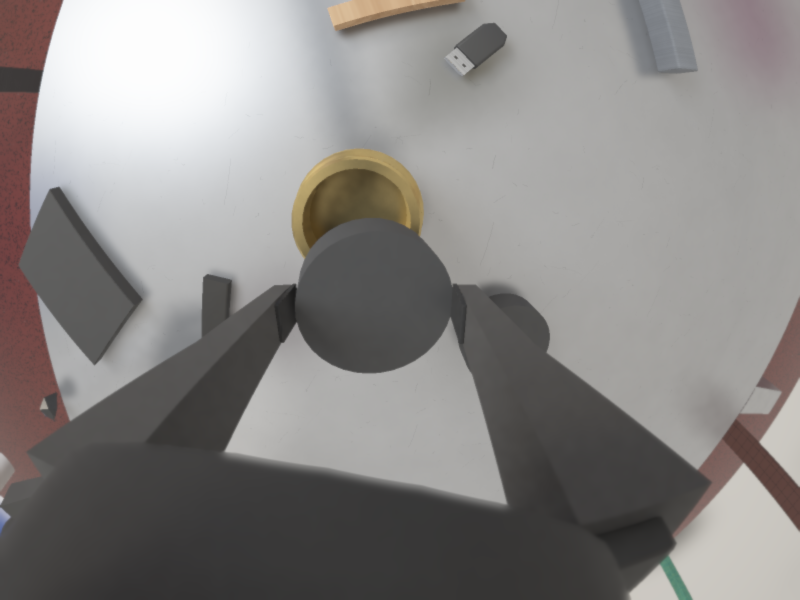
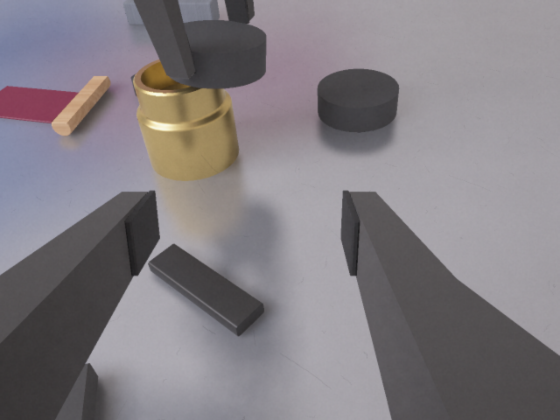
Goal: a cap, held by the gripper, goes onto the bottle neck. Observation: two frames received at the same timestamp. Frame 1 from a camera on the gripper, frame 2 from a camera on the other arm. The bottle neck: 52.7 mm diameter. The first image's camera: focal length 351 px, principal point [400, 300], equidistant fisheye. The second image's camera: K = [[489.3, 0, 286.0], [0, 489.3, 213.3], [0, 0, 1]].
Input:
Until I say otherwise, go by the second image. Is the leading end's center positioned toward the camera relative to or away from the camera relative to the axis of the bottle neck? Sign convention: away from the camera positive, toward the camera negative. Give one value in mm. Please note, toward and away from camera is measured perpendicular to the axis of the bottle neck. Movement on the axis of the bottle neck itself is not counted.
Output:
-12
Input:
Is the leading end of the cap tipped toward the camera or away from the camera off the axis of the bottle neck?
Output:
Toward
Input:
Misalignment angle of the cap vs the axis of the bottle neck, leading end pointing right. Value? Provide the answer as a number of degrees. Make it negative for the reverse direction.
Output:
-7
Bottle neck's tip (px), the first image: [356, 223]
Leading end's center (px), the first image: [369, 287]
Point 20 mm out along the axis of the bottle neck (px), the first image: [353, 234]
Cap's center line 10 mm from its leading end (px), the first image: [372, 298]
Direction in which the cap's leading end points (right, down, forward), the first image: [-0.19, -0.44, 0.88]
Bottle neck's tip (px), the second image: [176, 72]
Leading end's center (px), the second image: [216, 69]
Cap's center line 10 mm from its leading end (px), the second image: [215, 51]
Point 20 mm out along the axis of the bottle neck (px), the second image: [169, 40]
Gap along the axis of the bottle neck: 4 mm
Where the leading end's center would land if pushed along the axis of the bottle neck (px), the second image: [217, 75]
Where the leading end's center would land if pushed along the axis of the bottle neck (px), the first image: [369, 283]
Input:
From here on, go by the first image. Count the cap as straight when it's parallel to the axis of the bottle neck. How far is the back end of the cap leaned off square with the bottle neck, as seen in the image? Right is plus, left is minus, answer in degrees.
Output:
7°
